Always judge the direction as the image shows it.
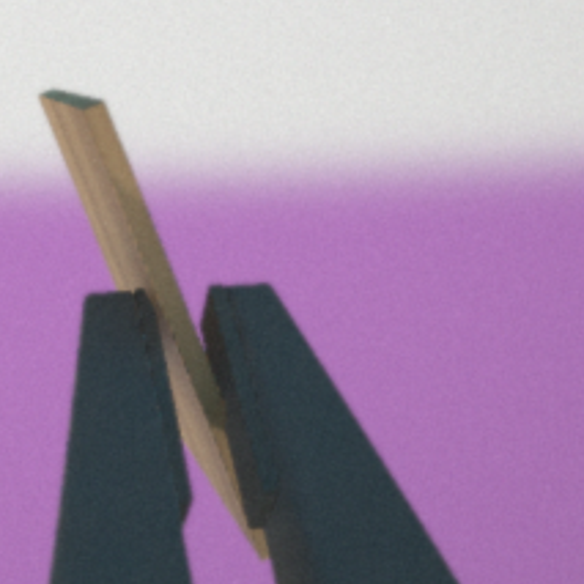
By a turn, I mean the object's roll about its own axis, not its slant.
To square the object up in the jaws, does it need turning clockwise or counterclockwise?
clockwise

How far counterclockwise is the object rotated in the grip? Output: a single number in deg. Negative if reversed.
+22
